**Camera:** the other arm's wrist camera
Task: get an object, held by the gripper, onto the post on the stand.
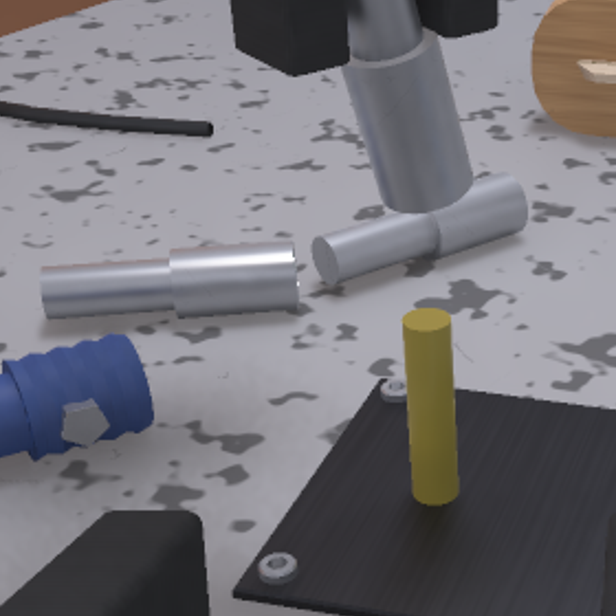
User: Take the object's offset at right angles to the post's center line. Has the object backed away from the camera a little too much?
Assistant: Yes
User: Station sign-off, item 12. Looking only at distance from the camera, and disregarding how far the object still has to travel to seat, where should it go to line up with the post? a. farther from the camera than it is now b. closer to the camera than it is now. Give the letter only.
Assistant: b
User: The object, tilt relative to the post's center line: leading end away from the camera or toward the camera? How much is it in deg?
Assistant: Away, 8.7°
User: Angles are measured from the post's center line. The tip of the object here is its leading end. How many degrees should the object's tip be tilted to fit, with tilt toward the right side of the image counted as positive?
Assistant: -11.1°
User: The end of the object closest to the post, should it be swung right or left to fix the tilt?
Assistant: It should be swung left.
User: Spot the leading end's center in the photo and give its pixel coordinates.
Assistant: (427, 187)
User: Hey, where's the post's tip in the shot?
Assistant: (426, 319)
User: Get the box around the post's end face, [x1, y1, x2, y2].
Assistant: [401, 307, 451, 330]
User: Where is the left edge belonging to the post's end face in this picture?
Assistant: (401, 320)
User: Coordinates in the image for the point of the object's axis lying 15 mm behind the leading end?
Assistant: (403, 102)
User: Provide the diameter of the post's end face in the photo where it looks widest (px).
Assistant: 49 px
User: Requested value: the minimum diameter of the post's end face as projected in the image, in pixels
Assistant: 23 px
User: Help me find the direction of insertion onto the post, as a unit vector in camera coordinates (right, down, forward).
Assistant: [-0.03, 0.84, 0.54]
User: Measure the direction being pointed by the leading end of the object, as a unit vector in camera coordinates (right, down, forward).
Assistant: [0.14, 0.73, 0.67]
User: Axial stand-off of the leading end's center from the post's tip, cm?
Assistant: 2.17 cm
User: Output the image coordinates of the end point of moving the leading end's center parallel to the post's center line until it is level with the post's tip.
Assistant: (433, 312)
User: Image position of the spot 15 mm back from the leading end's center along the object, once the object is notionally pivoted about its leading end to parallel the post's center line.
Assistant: (422, 93)
